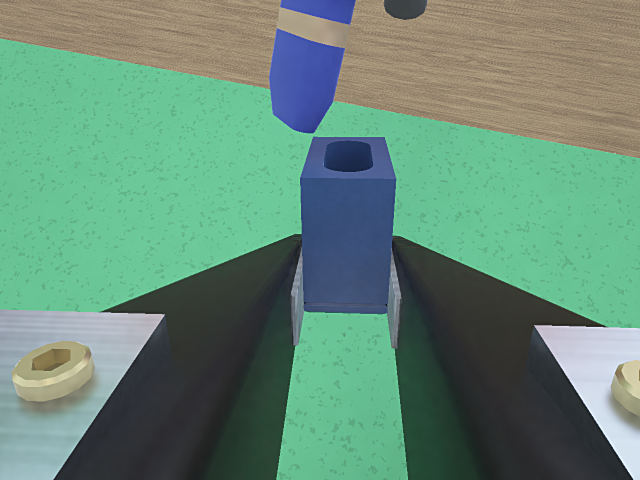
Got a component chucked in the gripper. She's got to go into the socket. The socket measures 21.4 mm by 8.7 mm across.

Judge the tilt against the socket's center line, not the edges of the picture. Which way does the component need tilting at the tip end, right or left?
Right
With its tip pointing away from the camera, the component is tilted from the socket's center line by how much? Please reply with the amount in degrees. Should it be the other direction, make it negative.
+1
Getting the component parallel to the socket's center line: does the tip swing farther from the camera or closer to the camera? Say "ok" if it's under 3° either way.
ok
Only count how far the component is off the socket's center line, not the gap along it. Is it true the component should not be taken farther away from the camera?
Yes
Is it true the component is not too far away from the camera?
No
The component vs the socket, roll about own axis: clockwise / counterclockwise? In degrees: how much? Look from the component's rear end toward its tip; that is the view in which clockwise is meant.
30° counterclockwise
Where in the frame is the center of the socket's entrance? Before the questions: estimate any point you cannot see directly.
[348, 154]
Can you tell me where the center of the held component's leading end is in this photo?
[292, 122]
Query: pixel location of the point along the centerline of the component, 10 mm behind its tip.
[303, 65]
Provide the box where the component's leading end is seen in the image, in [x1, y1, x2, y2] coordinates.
[272, 112, 314, 133]
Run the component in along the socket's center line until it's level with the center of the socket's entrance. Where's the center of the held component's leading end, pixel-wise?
[293, 152]
